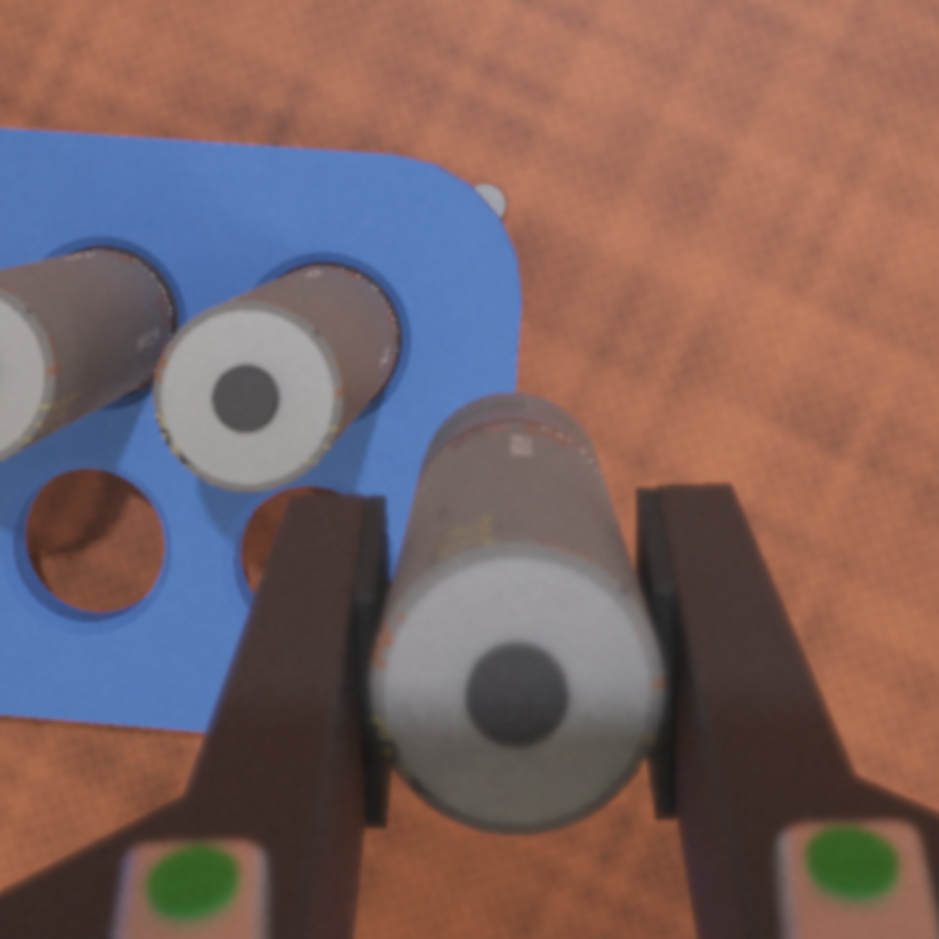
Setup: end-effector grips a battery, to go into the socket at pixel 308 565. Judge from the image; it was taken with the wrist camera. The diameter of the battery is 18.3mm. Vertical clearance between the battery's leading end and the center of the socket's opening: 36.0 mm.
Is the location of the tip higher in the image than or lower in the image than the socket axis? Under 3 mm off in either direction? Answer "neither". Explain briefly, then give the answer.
Tip at [510, 482], socket at [308, 565]
Gap along the axis ≈ 36.0 mm
Pushed straight in, it lands at [523, 422]
Its miss has a component of 145.2 px up in the image
Scale that way ≈ 8.17 px/mm
Offset = 145.2 / 8.17 = 17.8 mm
So: higher
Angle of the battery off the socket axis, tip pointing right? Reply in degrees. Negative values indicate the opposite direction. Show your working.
Tip at [510, 482]
50 mm back along its center line: [514, 622]
If it were straight, that would be at [479, 623]
The difference has a component of 35.7 px right
At about 14.1 px/mm, that's 35.7 / 14.1 = 2.5 mm
Its back end leans asin(2.5 / 50) = 3° that way, so its tip points left
So: -3
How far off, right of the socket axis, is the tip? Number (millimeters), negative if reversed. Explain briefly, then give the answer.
Tip at [510, 482], socket at [308, 565]
Gap along the axis ≈ 36.0 mm
Pushed straight in, it lands at [523, 422]
Its miss has a component of 215.3 px right
Scale that way ≈ 8.15 px/mm
Offset = 215.3 / 8.15 = 26.4 mm
So: 26.4
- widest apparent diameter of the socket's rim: 156 px
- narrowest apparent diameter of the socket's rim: 153 px
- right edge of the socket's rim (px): [386, 566]
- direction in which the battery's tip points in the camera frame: [0.00, 0.00, 1.00]
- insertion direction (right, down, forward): [0.05, 0.00, 1.00]
